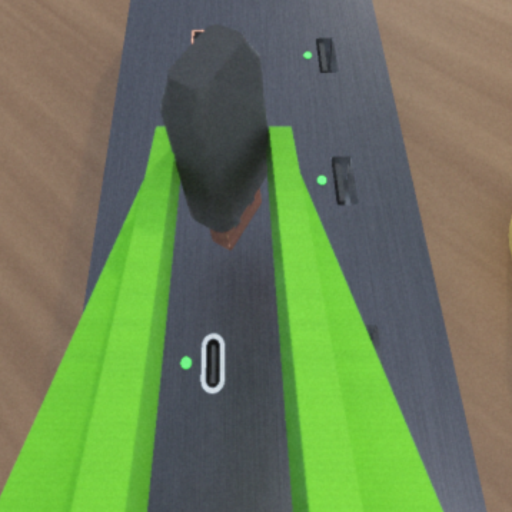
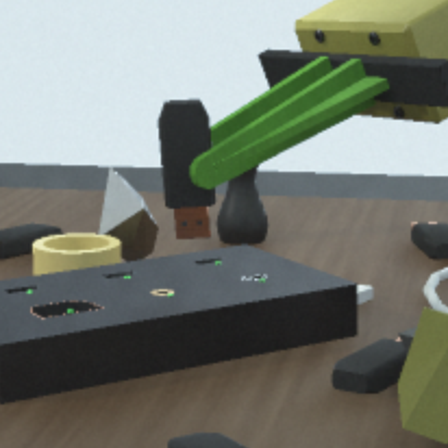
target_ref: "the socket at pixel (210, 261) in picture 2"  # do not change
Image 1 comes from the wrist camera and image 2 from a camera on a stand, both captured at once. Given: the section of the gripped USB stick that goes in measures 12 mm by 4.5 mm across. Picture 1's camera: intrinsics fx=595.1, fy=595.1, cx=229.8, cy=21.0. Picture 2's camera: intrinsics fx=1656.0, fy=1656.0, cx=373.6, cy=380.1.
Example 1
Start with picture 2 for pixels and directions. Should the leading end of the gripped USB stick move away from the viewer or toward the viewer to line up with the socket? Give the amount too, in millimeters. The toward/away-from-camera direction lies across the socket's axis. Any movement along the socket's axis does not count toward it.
Away, 32.0 mm
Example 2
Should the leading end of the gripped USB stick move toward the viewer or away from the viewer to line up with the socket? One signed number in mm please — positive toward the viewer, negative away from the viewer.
-32.0
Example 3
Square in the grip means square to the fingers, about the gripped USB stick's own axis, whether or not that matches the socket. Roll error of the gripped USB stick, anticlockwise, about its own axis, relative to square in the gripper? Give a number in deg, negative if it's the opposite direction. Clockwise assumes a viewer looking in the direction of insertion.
-32.3
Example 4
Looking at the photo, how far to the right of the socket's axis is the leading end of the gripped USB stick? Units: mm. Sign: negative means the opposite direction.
-5.9
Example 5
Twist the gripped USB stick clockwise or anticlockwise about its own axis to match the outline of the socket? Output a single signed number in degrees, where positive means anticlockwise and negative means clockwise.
31.9
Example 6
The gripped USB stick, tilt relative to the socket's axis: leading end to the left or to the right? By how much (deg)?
Right, 3.5 deg
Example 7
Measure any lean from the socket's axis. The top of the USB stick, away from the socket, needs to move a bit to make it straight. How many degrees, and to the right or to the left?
3.5° to the right
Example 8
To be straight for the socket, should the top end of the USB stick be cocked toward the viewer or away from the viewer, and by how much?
Away from the viewer, 4.4°
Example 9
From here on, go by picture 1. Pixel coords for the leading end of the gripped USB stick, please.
(237, 221)
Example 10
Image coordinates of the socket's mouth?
(369, 359)
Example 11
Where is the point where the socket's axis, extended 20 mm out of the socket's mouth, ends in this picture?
(382, 330)
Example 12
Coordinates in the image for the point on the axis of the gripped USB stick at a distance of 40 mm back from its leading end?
(213, 90)
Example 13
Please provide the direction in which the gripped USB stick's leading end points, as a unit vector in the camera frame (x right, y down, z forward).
[0.10, 0.73, 0.68]
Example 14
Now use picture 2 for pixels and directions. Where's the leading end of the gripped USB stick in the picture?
(193, 237)
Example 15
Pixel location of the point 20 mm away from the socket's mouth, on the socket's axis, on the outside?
(209, 208)
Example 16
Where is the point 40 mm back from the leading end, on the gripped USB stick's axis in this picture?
(184, 125)
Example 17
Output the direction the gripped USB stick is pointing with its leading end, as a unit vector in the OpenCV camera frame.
[0.04, 0.92, 0.38]
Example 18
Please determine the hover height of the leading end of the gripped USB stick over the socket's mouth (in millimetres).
16.4 mm
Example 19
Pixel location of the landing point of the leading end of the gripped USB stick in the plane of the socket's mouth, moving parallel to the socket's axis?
(194, 282)
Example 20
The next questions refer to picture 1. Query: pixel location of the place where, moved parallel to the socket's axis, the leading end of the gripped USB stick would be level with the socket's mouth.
(241, 252)
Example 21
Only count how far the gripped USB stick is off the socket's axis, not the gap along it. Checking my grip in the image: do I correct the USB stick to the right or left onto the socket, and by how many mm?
Right, 27.5 mm
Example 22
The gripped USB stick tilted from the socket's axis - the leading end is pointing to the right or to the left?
Right
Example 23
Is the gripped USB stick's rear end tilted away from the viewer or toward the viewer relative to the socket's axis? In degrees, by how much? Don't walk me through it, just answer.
Away, 4.9 deg
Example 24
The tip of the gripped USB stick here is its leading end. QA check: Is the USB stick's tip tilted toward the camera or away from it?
The tip is tilted 4.9° toward the camera.
